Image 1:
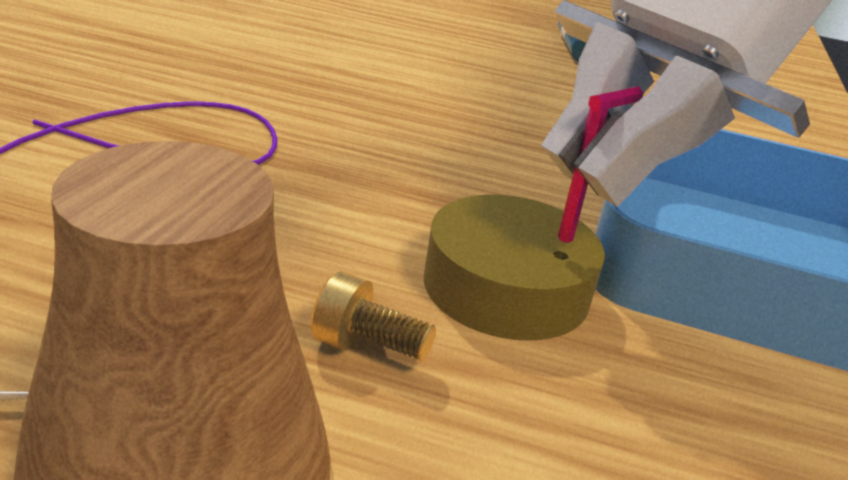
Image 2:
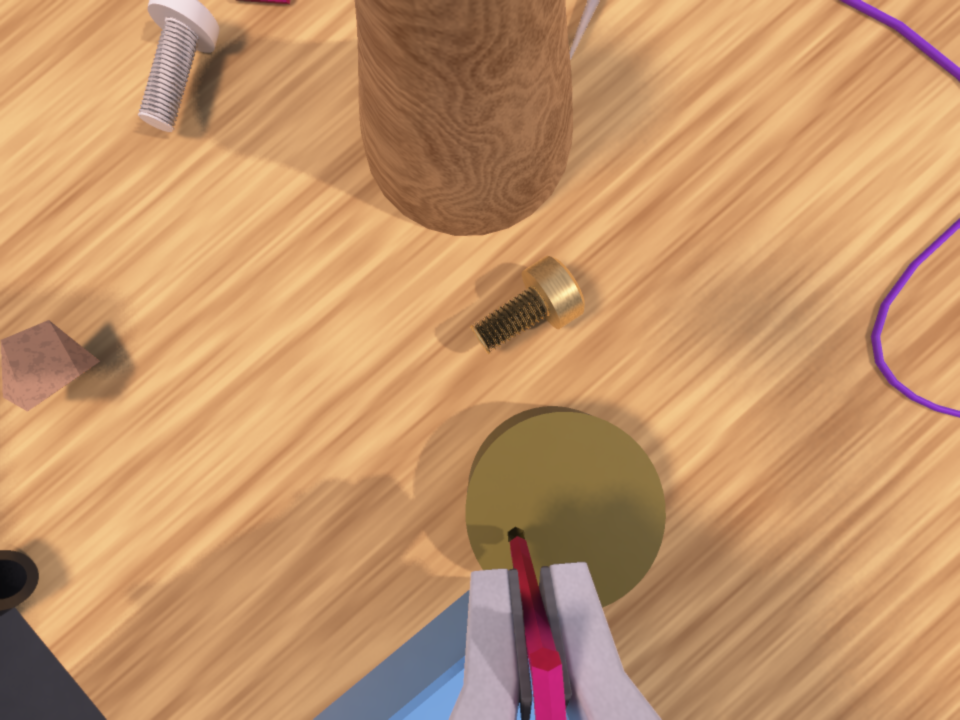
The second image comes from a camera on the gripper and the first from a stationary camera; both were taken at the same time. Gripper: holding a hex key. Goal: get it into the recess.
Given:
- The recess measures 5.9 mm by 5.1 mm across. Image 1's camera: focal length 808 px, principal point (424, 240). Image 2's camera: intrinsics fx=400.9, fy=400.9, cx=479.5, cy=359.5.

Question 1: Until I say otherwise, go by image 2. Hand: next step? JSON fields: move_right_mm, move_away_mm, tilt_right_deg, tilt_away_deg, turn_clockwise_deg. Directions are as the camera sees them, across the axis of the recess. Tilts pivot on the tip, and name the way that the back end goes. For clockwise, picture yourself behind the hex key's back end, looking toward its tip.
{"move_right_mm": 0.0, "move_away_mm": 0.0, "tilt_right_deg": 0, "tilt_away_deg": 0, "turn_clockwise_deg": 0}
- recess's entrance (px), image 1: (560, 255)
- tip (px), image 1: (565, 239)
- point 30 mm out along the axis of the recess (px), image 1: (581, 177)
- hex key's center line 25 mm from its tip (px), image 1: (582, 173)
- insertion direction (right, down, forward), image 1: [-0.13, 0.84, 0.52]
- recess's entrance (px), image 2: (516, 536)
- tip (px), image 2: (518, 545)
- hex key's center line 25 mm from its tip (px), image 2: (528, 593)
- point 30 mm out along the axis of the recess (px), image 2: (527, 590)
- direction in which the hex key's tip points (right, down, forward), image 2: [0.00, 0.03, 1.00]
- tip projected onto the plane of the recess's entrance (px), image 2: (516, 536)
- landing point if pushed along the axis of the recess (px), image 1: (560, 255)
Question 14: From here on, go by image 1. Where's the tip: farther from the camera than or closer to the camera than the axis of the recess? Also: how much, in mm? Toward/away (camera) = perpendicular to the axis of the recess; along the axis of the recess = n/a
0.0 mm
